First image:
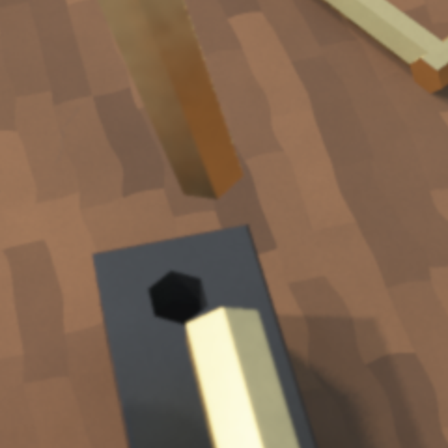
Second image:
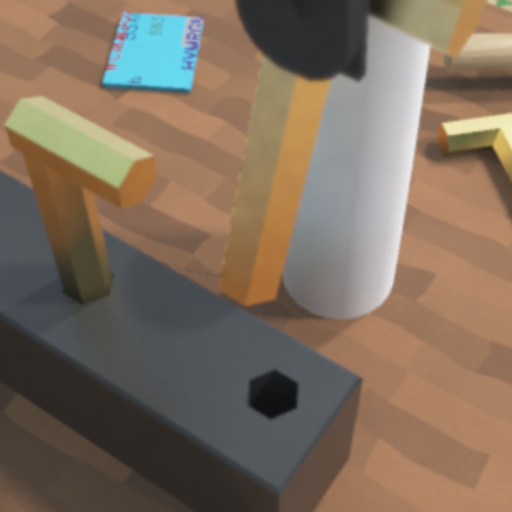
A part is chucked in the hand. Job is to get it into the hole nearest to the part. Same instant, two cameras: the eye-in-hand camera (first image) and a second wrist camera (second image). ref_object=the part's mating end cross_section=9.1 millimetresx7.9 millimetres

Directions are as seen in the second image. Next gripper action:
Tilt the part's upper end 10° to the left and 9° nearer to the camera, pivoting on its tip. Shift the part 3.9 mm to the right and 2.5 mm further from the camera. Then slide it straight in.
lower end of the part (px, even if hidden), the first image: (210, 173)
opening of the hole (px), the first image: (177, 297)
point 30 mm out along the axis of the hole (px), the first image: (175, 191)
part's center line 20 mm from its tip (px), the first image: (171, 75)
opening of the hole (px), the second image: (272, 394)
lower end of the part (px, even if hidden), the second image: (247, 285)
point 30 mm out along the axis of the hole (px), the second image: (274, 292)
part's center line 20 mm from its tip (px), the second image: (272, 172)
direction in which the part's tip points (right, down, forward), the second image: [-0.22, 0.73, 0.65]
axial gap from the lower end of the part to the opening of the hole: 35.3 mm
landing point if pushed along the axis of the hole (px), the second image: (250, 407)
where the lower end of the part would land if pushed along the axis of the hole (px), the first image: (206, 301)

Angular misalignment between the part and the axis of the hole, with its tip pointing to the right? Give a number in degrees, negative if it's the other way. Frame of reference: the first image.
13

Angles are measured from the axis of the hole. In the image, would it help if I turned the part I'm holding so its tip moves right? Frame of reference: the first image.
No
